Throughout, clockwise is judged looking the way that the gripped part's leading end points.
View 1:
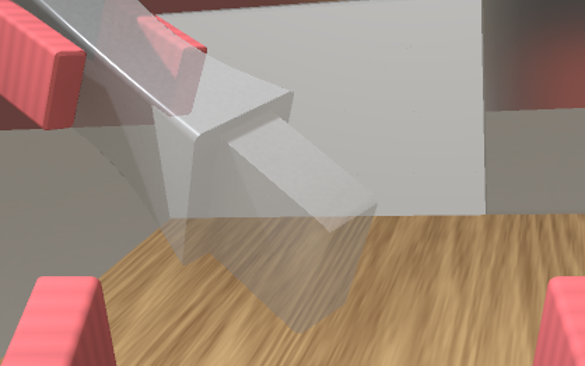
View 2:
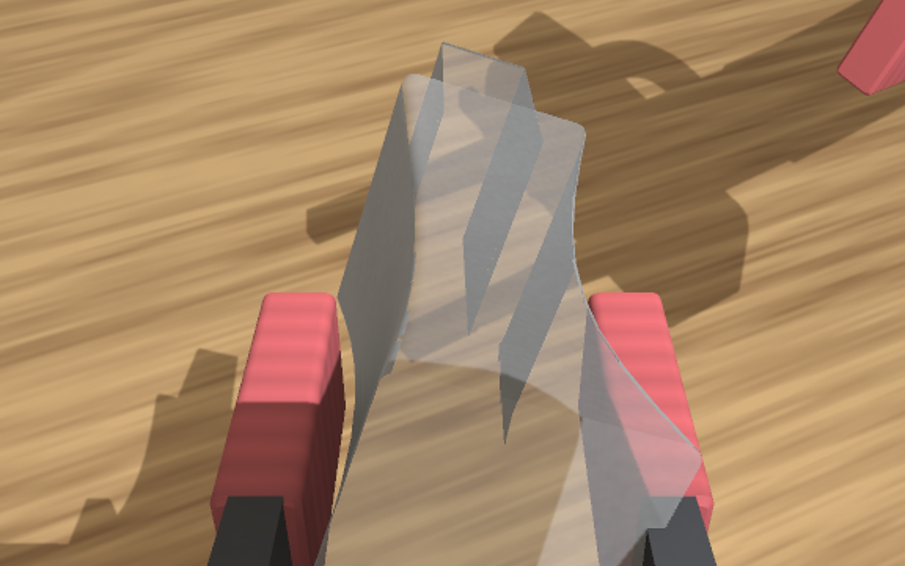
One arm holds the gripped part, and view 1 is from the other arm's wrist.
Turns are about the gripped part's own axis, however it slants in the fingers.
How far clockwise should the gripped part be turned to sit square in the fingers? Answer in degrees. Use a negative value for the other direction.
-18
